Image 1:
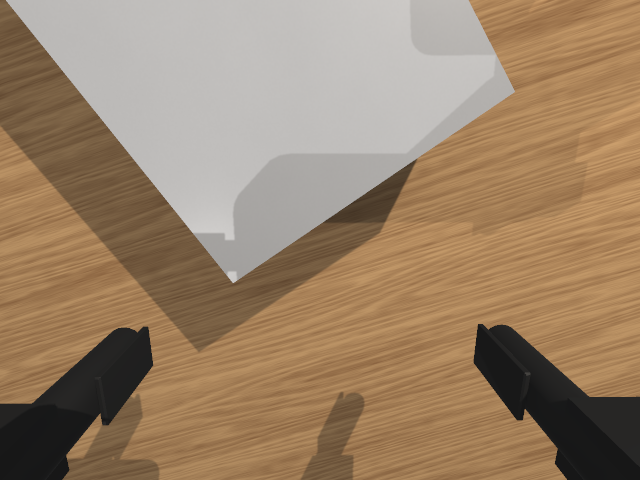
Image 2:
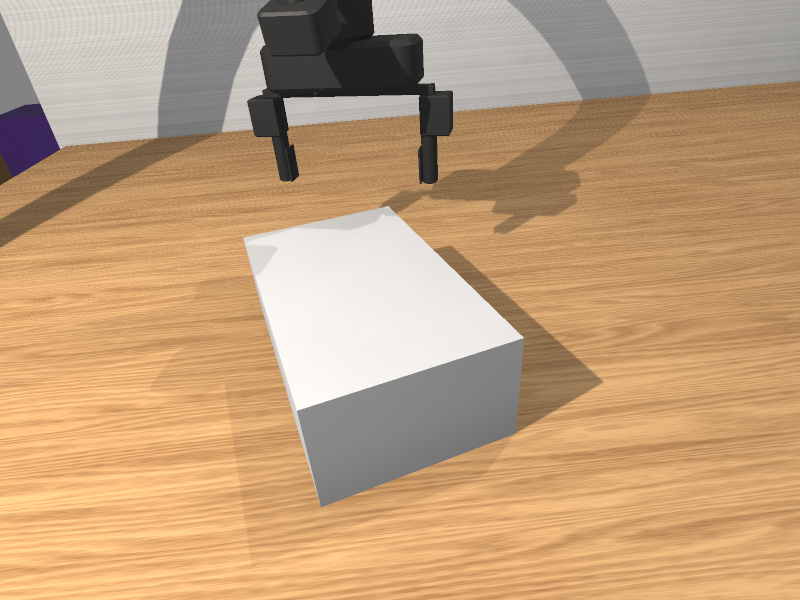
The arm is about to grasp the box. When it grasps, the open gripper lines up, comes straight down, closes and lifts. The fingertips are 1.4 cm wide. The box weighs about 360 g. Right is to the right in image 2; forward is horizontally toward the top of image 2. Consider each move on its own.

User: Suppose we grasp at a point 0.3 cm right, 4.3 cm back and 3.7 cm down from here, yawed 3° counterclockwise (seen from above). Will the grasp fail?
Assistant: Yes

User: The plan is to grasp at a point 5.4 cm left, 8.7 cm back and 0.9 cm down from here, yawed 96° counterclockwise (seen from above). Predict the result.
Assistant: The fingers miss it, and close on air.

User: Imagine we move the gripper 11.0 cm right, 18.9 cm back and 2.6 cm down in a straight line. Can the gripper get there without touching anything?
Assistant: No.

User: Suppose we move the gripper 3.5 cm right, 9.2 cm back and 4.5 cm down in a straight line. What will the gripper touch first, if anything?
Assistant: The box

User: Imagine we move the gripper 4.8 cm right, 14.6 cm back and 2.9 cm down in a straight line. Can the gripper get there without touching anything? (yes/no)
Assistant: no
